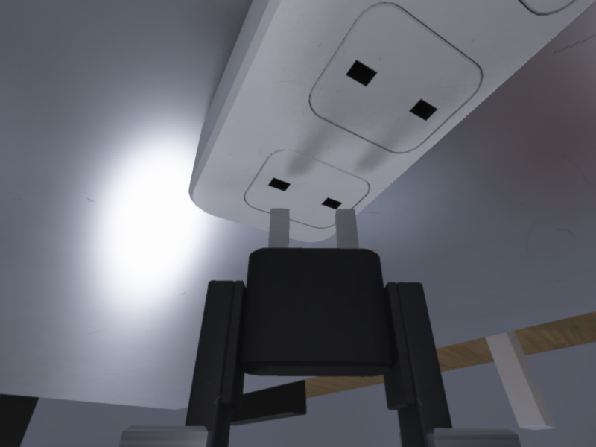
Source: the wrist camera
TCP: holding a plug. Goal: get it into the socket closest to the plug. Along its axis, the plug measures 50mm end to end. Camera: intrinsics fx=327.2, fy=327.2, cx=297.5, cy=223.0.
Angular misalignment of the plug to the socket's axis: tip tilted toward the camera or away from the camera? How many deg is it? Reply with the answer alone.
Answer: toward, 4°

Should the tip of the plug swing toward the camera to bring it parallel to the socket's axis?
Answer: no

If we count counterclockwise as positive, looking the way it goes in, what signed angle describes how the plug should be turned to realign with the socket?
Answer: -29°

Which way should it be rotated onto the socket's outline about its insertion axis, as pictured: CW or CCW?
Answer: CW

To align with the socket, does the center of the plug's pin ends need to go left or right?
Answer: left

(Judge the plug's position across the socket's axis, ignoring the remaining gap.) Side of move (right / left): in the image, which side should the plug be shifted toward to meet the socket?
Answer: Left

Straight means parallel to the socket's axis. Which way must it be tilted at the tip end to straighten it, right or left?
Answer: left

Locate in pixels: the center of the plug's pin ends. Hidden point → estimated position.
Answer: (312, 211)

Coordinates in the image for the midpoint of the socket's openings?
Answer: (306, 194)

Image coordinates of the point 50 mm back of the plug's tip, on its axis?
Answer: (315, 369)

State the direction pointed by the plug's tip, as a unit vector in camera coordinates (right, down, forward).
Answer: [0.01, -0.84, 0.54]

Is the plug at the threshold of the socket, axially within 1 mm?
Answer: no

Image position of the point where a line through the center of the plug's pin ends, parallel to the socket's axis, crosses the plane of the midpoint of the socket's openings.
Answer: (311, 192)

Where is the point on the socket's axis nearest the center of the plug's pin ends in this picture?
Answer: (307, 213)

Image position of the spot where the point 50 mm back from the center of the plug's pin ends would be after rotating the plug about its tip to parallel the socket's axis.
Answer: (325, 366)

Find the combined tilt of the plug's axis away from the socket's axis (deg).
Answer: 5°
